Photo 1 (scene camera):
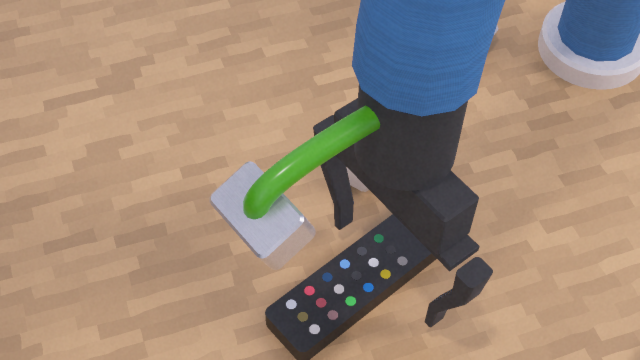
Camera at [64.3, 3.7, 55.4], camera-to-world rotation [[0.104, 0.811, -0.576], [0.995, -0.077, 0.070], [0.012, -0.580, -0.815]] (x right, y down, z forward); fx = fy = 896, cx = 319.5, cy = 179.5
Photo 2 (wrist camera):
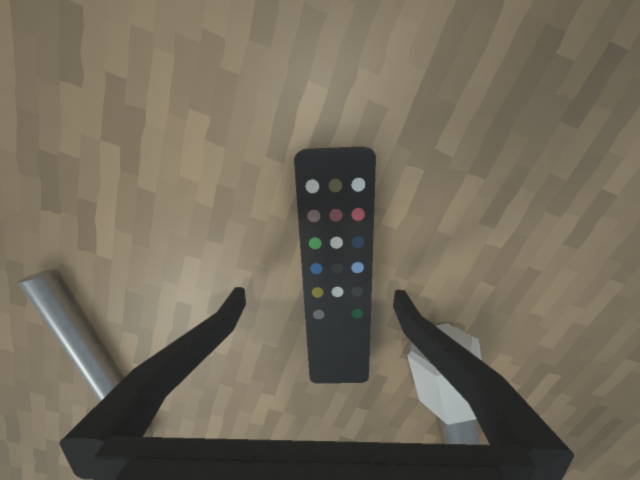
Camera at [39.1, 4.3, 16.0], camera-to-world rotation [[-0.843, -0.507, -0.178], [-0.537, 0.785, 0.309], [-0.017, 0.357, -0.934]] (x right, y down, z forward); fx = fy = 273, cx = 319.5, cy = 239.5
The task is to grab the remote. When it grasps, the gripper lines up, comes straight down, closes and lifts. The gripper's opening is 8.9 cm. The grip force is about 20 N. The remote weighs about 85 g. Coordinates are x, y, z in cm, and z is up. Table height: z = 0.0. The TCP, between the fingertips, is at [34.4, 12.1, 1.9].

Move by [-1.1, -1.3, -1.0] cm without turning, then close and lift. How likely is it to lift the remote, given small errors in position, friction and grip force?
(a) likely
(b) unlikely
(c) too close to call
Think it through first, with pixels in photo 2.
Open fingertips: [274, 280] and [416, 283]
Their height above the table: 0.9 cm
Way in: clear.
The fingers overlap it by 0.8 cm from their tips.
Width at the pads: 4.1 cm
Once gripped, the pads press on it head-on.
Weight: about 85 g
Center of mass: [336, 279], 0.2 cm horizontally from the middle of where it's gripped
The pads can hold that.
Answer: a
